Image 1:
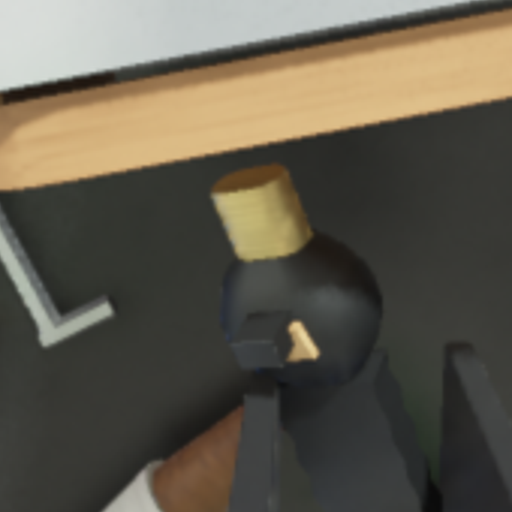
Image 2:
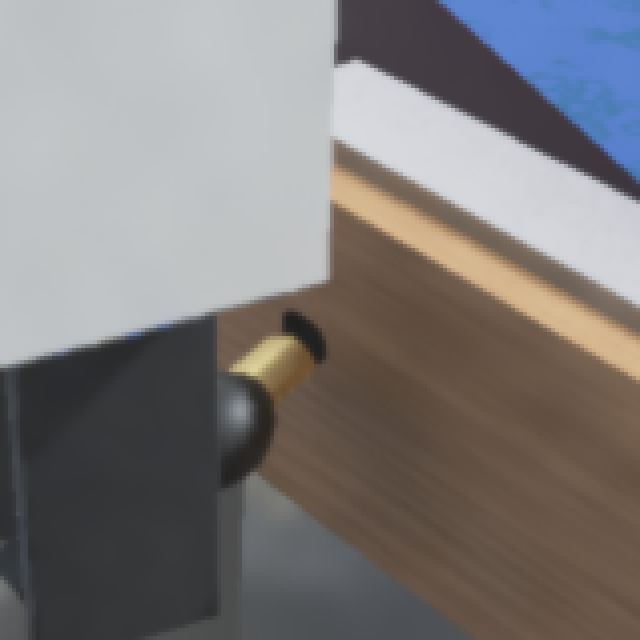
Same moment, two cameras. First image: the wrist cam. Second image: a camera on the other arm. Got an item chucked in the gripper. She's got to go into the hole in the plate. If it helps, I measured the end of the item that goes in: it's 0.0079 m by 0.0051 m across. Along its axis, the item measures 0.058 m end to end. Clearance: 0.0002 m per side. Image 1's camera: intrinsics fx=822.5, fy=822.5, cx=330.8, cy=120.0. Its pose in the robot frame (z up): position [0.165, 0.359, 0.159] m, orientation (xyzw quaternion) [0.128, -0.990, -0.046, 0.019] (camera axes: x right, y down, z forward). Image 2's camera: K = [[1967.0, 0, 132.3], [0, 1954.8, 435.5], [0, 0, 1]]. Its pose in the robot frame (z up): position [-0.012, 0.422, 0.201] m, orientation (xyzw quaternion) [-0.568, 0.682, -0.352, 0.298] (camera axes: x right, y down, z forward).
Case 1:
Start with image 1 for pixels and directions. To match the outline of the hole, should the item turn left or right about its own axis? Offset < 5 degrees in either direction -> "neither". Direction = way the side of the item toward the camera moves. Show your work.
Across its tip, its midline runs from (213, 185) to (283, 173)
Matched to the hole, that would run from (208, 193) to (286, 165)
So it's rolled about 24° left
Answer: right

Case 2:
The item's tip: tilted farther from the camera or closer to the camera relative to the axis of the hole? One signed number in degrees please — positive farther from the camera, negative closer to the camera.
-12

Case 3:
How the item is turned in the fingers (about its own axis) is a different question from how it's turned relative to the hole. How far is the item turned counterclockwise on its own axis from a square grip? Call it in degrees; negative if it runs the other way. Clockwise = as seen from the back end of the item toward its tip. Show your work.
Across its tip, its midline runs from (213, 185) to (283, 173)
Square in the fingers, that would run from (209, 191) to (286, 166)
So it's rolled about 21° counterclockwise
Answer: +21

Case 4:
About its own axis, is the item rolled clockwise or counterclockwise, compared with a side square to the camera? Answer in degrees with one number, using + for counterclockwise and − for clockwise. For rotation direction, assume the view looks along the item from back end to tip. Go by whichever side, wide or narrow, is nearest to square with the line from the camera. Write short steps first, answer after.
Across its tip, its midline runs from (213, 185) to (283, 173)
Square to the camera, that would run from (209, 195) to (285, 163)
So it's rolled about 33° counterclockwise
Answer: +33

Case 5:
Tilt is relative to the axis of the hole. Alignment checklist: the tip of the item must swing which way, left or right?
right

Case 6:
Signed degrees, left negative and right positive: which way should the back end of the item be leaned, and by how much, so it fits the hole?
-11°

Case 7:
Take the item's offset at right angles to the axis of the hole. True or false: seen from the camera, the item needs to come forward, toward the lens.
False

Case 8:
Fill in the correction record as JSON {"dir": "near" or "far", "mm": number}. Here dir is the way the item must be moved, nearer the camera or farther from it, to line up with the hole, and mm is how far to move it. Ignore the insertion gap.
{"dir": "far", "mm": 1.8}
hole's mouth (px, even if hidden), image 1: (200, 132)
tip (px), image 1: (247, 179)
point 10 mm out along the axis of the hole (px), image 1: (221, 233)
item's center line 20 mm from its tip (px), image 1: (317, 348)
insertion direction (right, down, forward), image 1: [-0.19, -0.98, -0.10]
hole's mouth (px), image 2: (303, 336)
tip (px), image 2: (290, 355)
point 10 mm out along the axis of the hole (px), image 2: (234, 364)
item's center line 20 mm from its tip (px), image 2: (168, 461)
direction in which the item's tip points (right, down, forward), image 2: [0.69, -0.59, 0.42]
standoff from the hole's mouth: 5.1 mm
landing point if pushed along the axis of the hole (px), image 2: (325, 340)
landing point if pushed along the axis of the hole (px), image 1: (237, 126)
